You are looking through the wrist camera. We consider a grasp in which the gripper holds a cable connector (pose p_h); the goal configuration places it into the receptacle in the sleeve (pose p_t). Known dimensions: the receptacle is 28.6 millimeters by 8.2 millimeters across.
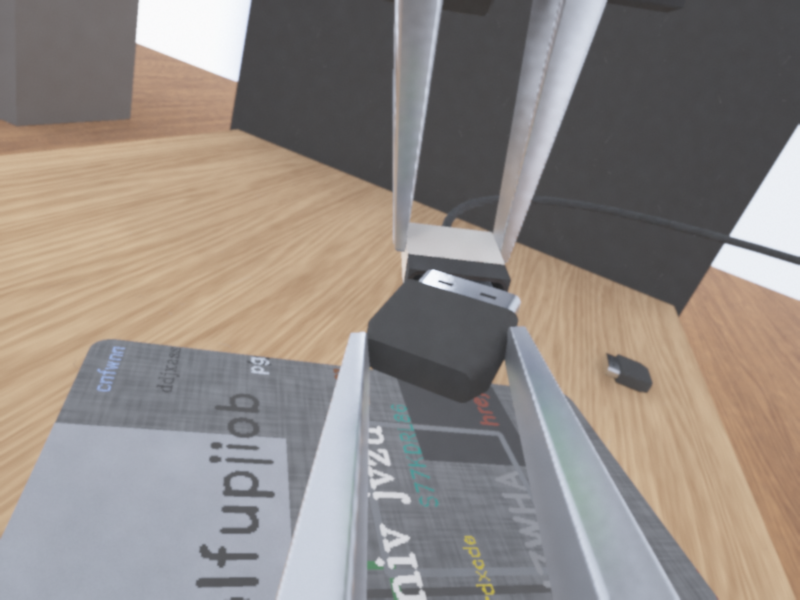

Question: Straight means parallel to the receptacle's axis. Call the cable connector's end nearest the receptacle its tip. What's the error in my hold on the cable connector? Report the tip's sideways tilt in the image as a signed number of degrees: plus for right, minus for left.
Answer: 29°
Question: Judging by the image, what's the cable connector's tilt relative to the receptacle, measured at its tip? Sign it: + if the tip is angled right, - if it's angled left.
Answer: 29°
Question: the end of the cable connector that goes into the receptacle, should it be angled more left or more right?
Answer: left
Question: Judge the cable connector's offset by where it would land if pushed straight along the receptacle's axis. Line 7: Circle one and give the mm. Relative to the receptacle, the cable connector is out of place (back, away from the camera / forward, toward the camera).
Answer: Forward, toward the camera, 6 mm
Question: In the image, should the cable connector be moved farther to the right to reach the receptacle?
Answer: No
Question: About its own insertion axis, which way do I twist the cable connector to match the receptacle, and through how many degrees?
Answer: Clockwise, through 6 degrees.
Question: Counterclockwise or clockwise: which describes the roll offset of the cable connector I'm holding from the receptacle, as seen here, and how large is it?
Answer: Counterclockwise, 6°.
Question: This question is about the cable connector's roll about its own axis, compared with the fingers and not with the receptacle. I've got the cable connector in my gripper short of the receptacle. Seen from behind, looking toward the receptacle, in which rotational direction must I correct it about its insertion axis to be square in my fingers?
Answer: Counter-clockwise
